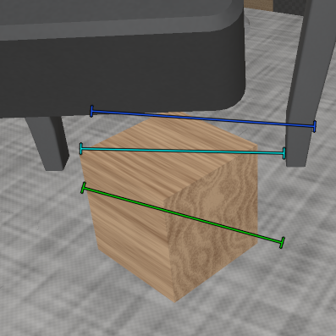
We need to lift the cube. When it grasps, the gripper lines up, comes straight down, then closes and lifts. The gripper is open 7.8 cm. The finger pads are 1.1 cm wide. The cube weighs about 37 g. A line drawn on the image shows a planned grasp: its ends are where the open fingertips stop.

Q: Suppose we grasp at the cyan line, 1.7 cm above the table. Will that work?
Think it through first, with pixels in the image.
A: Open fingertips: (80, 148) and (284, 153)
Way in: clear.
Between the pads: nothing. They close 0.3 cm to the side of it.
Answer: No
